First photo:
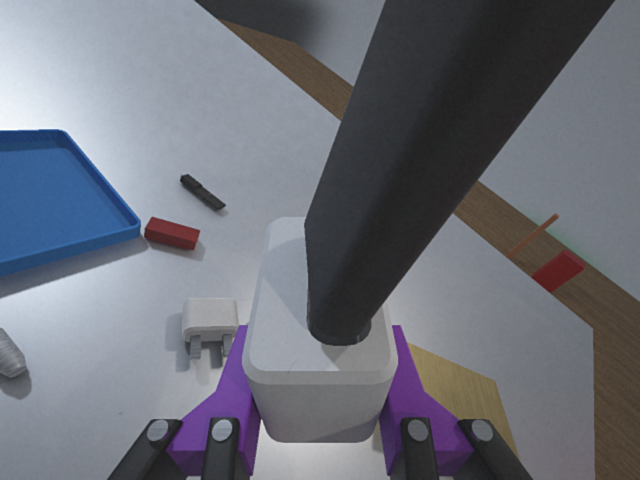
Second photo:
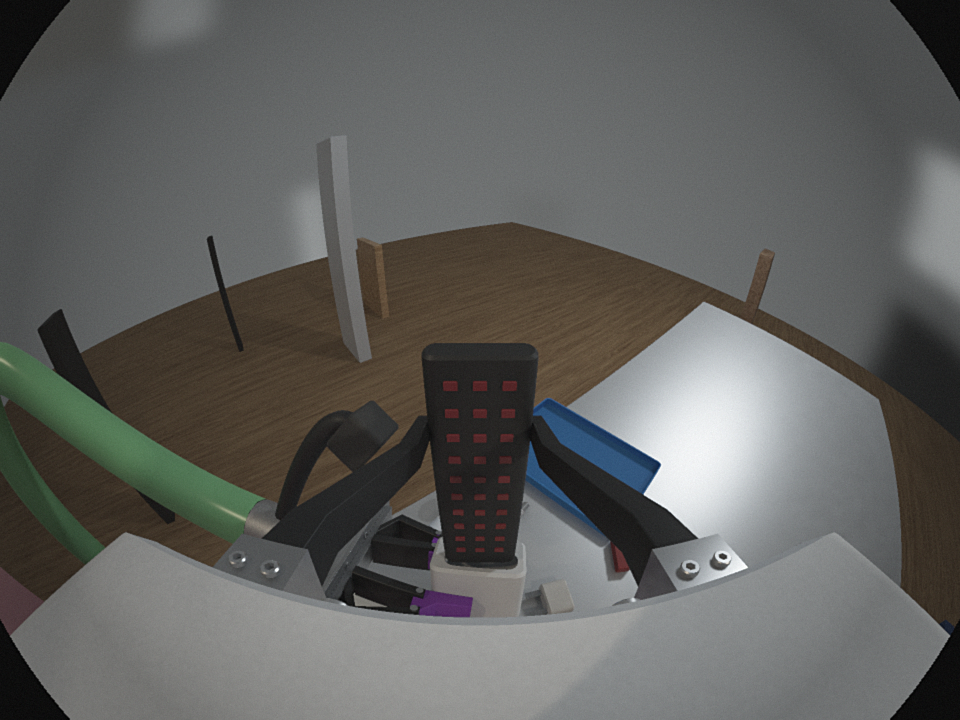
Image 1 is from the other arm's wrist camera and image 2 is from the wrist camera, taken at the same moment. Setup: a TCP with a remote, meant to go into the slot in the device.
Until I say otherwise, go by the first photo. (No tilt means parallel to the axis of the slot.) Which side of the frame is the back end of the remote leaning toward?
Right
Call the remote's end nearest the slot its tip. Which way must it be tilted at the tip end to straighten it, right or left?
right
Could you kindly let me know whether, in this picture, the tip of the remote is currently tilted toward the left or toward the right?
The tip is tilted toward the left.
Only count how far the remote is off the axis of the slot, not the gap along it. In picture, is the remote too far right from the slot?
No
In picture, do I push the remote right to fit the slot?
Yes
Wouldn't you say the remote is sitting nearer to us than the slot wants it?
Yes
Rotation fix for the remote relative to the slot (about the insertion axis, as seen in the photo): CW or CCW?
CW
